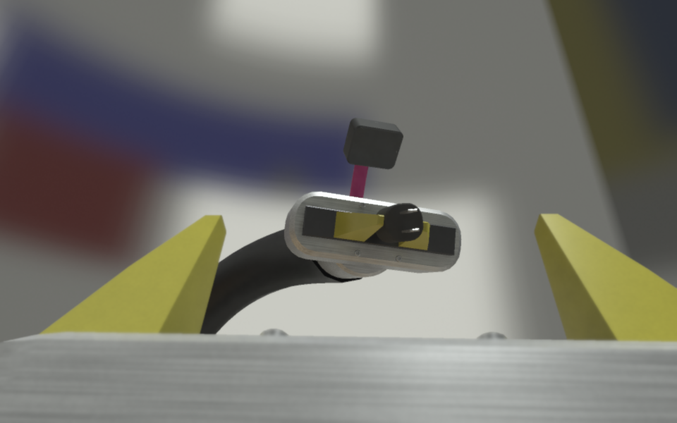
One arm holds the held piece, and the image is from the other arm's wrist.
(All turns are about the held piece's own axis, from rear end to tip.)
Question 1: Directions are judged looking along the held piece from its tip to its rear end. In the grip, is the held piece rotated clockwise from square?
no

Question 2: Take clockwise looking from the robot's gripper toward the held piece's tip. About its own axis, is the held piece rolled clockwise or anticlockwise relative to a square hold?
clockwise

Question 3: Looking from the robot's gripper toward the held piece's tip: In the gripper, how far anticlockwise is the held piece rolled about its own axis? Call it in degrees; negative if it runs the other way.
-13

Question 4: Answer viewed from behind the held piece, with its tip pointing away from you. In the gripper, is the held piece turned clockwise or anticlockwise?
clockwise
